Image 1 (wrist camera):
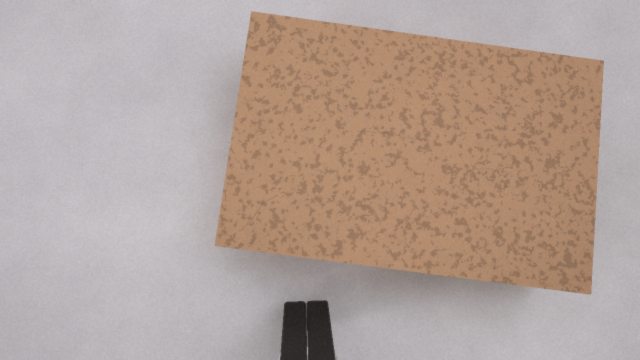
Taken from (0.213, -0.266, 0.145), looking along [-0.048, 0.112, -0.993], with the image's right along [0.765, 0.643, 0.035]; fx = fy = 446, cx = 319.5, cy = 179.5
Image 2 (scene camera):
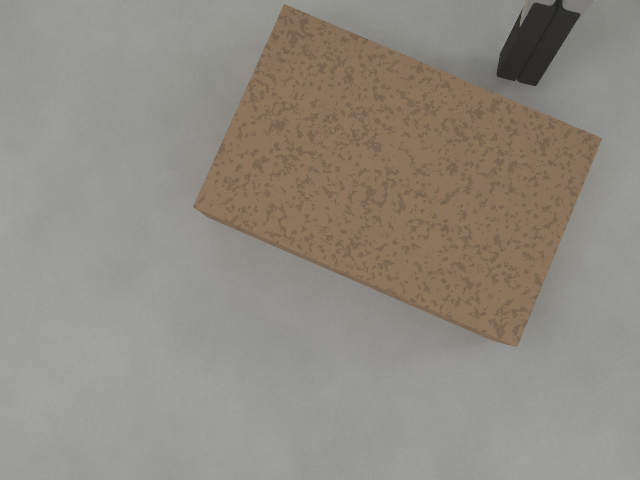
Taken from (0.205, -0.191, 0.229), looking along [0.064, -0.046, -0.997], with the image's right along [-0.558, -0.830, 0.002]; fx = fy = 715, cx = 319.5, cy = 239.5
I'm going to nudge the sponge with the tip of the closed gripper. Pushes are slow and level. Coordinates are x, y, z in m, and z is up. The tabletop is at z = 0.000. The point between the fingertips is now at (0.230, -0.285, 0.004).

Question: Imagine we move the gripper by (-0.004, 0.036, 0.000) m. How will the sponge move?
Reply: It slides along with almost no turn.

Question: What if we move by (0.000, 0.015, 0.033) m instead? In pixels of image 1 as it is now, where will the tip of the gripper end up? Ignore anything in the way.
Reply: (347, 291)

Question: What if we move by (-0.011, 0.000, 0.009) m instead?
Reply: (278, 297)

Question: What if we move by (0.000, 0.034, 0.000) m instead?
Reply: (376, 230)
